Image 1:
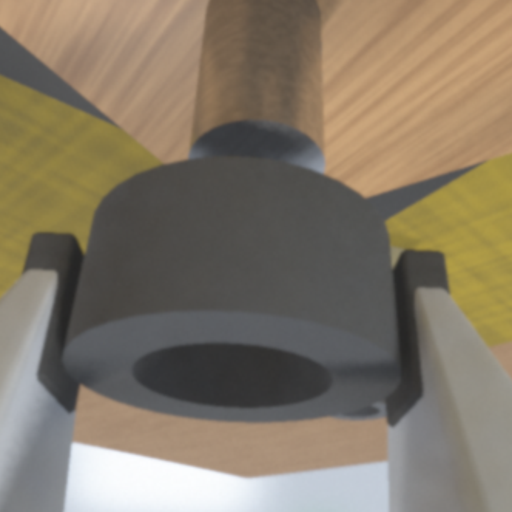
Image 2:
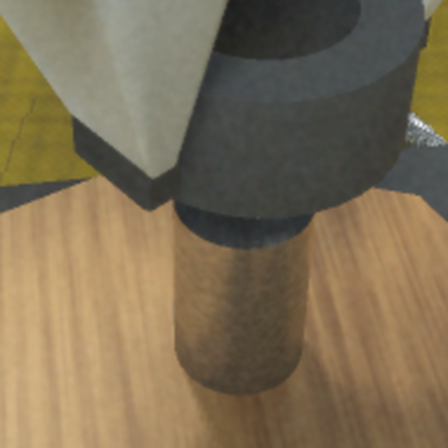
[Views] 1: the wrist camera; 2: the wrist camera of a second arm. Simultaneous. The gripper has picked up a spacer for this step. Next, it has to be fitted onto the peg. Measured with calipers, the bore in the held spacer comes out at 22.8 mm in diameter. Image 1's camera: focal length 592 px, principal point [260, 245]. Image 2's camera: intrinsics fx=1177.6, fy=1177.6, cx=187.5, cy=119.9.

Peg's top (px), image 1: [256, 166]
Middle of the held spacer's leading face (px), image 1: [240, 248]
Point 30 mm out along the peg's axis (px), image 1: [246, 375]
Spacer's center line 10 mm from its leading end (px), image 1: [236, 320]
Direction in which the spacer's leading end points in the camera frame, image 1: [0.04, -0.86, 0.51]
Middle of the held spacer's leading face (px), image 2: [256, 115]
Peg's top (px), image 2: [244, 197]
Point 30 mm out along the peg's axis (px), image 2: [252, 10]
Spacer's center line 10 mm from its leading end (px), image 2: [260, 52]
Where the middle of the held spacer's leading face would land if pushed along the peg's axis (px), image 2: [252, 192]
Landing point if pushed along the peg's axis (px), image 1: [245, 166]
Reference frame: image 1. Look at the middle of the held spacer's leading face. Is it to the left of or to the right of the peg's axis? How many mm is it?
1.5 mm left
